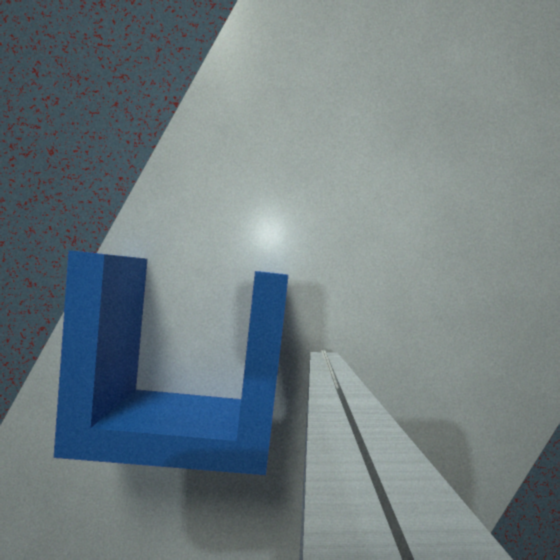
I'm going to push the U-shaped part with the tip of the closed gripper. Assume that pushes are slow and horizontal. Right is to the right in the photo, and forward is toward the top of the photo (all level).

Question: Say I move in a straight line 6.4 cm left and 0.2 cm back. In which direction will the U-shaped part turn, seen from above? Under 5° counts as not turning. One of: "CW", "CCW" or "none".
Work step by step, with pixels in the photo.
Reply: The push goes from [322, 361] to [206, 366].
In the photo, it goes mostly left.
The center of mass is at [183, 372]. Projected to the push's height, it's at [188, 366].
The push's line passes through the center of mass.
Pushing left, through the center of mass, slides it with almost no turn.
Answer: none
